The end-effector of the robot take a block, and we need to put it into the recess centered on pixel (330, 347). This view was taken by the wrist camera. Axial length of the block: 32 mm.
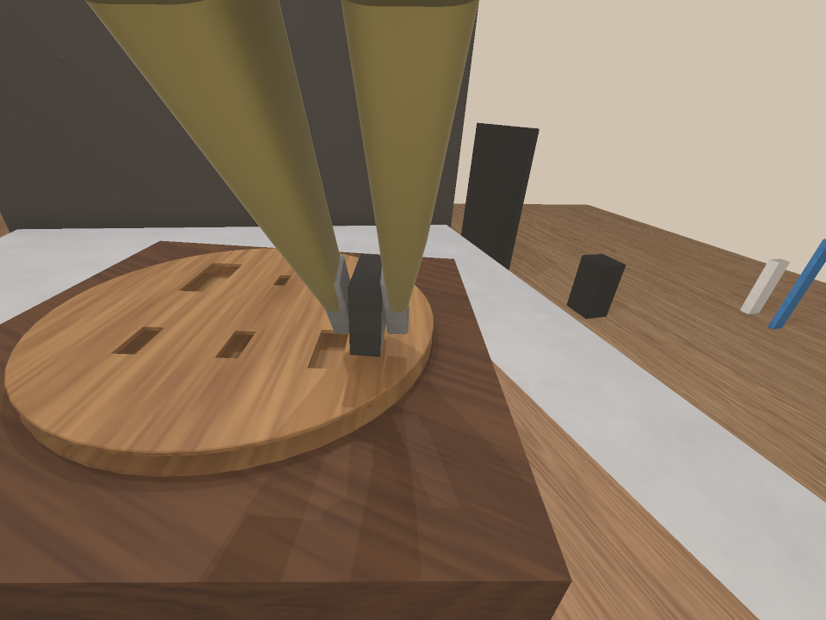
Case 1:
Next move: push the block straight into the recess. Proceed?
No. Tilt the block's top 5.0 degrees to the far side, pivoting on its lower end. Turn it 3.1 degrees counterclockwise, as seen from its top. Shift the block 17.7 mm left and 3.4 mm to the far side. Then push it straight in.

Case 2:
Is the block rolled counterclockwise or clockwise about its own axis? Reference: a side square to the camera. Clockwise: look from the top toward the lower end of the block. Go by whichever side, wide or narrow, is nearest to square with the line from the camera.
clockwise
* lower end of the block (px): [370, 334]
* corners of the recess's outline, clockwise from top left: [321, 329], [349, 330], [339, 369], [307, 368]
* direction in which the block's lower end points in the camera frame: [-0.08, 0.83, 0.55]
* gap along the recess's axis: 8.8 mm
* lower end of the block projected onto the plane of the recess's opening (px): [369, 350]
